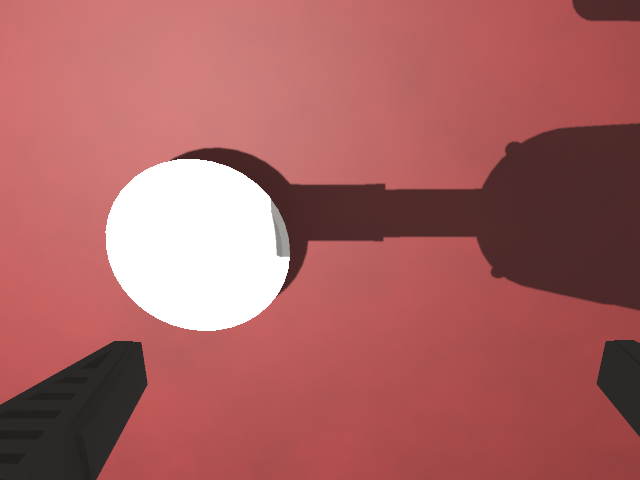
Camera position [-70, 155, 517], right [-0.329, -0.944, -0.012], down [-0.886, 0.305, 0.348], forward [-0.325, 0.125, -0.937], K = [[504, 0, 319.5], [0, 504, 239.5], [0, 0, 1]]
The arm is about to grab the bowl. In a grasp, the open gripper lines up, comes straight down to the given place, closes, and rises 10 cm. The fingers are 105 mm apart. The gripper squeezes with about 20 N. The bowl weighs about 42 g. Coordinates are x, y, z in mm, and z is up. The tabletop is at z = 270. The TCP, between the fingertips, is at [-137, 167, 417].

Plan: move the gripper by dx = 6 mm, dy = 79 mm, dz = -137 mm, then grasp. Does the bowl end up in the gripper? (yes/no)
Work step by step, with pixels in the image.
Open fingertips: [91, 239] and [299, 238]
Their height above the table: 10 mm
Way in: clear.
The fingers overlap it by 17 mm from their tips.
Width at the pads: 85 mm
Once gripped, the pads press on it head-on.
Weight: about 42 g
Center of mass: [205, 239], 1 mm horizontally from the middle of where it's gripped
The pads can hold that.
Answer: yes
